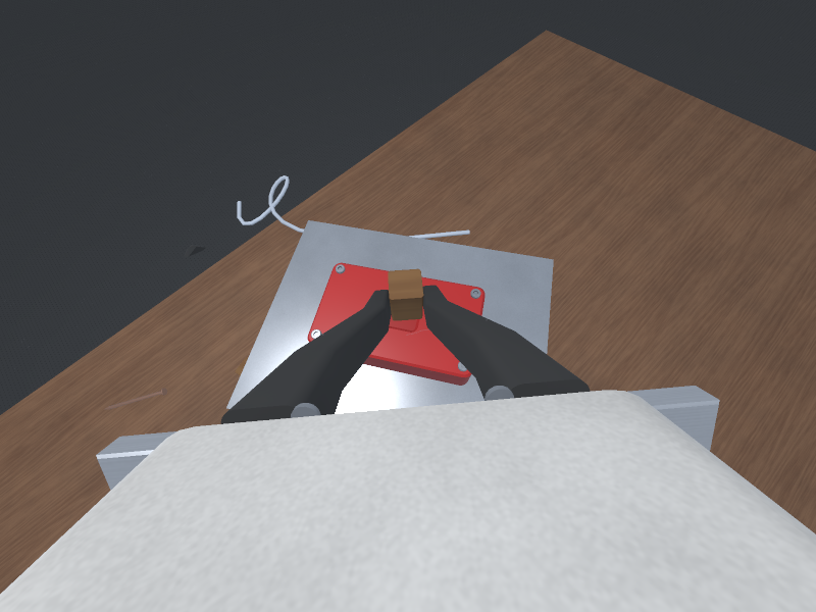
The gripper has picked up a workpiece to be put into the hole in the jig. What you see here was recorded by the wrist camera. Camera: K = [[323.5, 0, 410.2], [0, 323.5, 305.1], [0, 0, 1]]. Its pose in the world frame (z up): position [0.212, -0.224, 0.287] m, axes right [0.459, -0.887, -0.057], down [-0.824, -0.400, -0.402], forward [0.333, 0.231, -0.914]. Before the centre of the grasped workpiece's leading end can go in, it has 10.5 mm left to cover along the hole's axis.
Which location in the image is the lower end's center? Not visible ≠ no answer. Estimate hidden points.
(406, 306)

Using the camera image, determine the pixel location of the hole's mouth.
(402, 312)

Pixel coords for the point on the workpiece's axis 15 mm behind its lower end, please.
(405, 292)

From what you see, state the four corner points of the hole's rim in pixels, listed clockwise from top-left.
(391, 296), (421, 301), (414, 330), (383, 324)

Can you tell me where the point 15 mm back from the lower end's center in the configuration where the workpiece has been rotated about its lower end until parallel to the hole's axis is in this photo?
(404, 294)

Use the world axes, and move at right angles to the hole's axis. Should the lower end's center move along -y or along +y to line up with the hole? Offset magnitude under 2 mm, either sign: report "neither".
+y

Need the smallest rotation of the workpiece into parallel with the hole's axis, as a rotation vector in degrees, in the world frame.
[0, -5, 0]

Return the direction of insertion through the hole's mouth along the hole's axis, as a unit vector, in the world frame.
[0.00, 0.00, -1.00]

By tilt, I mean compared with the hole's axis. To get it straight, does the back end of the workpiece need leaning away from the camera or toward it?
Toward the camera

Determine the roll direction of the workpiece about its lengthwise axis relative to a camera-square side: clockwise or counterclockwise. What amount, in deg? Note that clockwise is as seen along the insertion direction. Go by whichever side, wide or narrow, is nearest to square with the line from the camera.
2° counterclockwise

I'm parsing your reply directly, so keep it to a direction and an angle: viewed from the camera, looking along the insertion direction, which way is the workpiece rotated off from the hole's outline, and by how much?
counterclockwise 18°

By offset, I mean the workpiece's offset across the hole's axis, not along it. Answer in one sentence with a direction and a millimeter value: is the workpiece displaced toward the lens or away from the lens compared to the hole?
It is displaced 1 mm toward the lens.

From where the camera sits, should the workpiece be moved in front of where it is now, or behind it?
behind

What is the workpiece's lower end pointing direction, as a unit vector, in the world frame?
[-0.09, 0.01, -1.00]

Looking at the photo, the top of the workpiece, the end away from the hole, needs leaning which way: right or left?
left

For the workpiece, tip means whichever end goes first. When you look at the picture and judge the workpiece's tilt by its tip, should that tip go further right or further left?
The tip should go further right.

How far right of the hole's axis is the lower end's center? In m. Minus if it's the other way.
0.003

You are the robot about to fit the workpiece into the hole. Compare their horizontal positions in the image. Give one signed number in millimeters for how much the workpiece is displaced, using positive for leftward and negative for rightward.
-3 mm
